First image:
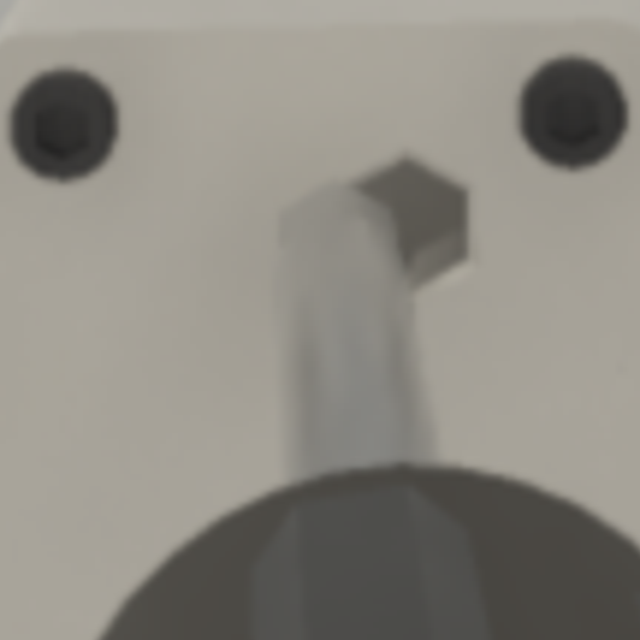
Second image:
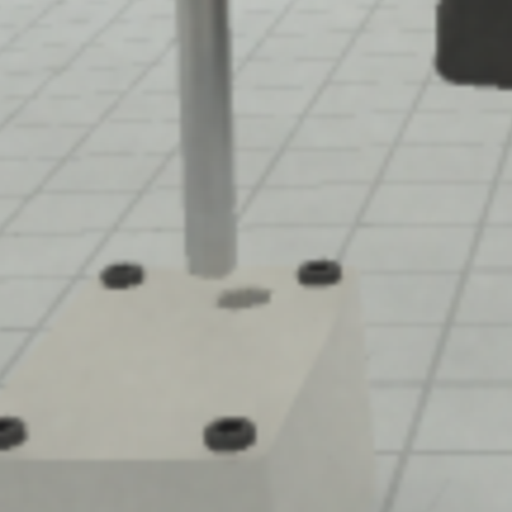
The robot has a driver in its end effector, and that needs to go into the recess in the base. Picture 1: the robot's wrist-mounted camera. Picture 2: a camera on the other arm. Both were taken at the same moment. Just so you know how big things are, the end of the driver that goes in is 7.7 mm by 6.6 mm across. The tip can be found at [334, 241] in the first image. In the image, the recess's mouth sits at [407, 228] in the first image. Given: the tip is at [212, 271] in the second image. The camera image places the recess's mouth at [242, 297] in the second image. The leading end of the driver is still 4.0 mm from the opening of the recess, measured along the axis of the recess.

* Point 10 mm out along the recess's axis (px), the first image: [404, 275]
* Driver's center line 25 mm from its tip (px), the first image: [348, 352]
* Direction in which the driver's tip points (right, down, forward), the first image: [-0.07, -0.01, 1.00]
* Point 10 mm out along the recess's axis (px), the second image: [235, 233]
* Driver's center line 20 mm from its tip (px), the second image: [207, 139]
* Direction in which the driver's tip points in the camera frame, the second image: [0.00, 0.87, 0.49]
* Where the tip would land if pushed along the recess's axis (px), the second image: [215, 296]
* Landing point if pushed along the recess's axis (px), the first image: [337, 223]
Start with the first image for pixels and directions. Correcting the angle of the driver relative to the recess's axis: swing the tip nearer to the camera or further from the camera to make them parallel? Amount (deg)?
2.7° nearer
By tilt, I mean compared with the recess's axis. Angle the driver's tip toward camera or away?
toward
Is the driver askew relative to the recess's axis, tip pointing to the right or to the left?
Left
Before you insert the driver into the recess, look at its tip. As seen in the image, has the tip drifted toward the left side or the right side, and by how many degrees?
The left side, 3.4 degrees
